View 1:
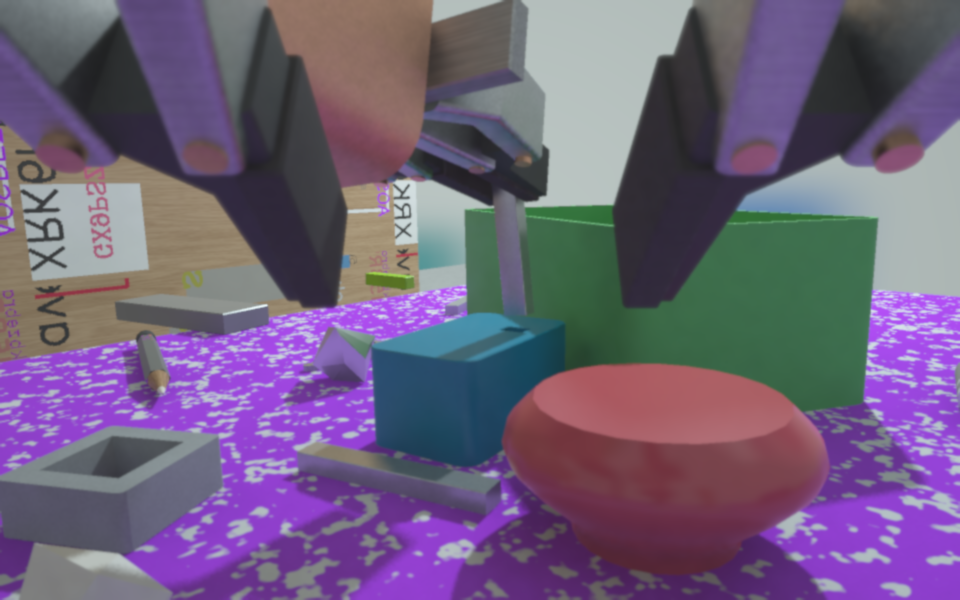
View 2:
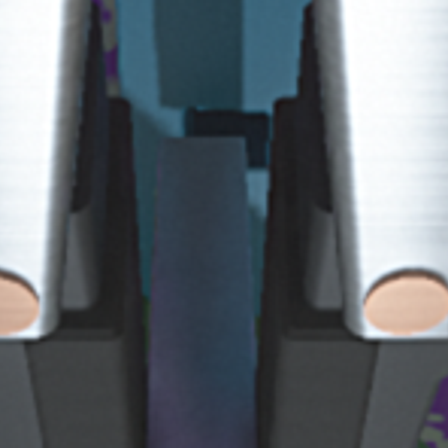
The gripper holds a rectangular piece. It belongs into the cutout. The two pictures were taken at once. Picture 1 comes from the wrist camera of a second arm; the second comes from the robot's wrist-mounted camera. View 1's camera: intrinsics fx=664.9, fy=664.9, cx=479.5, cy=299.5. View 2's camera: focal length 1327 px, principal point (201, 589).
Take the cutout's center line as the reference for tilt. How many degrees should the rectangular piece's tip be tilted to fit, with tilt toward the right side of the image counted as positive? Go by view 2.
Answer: 5°
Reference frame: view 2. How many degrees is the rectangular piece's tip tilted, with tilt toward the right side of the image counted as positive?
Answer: -5°
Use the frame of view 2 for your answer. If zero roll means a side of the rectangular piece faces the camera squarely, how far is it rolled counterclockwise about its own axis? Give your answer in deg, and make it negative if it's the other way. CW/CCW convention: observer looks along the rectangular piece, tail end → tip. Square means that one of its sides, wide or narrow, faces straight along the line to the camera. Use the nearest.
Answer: 0
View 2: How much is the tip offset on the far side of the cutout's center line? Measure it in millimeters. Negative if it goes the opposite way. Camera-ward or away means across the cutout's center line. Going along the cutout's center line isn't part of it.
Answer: +0.4
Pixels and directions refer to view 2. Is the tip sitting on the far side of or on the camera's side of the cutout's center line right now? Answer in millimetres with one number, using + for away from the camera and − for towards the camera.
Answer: +0.4
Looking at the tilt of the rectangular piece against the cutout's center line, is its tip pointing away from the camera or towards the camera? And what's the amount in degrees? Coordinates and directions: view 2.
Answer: Away, 1 deg
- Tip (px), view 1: (519, 313)
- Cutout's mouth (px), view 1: (514, 329)
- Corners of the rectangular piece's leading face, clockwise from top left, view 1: (503, 315), (512, 312), (534, 312), (526, 315)
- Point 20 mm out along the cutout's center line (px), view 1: (513, 271)
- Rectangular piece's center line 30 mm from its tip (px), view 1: (511, 226)
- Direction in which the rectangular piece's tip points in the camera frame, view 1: [0.10, 0.99, 0.12]
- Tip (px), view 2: (202, 164)
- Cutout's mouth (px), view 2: (226, 140)
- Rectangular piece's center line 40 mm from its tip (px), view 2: (201, 395)
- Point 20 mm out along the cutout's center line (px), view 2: (209, 237)
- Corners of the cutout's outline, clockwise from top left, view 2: (183, 109), (269, 113), (267, 169), (183, 166)
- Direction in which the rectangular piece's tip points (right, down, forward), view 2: [0.00, -0.70, 0.72]
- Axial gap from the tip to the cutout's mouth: 5.6 mm
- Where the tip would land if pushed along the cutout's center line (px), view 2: (207, 139)
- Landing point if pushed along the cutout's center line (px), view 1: (519, 329)
